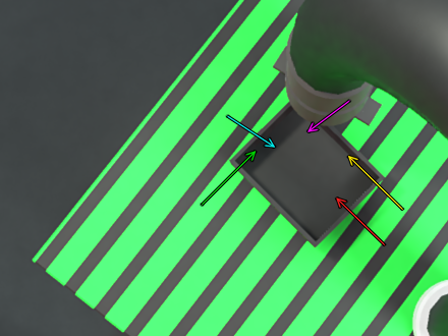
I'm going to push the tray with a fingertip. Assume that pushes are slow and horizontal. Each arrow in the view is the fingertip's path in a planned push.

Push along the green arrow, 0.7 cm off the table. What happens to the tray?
It slides, and turns clockwise by about 20° (seen from above).
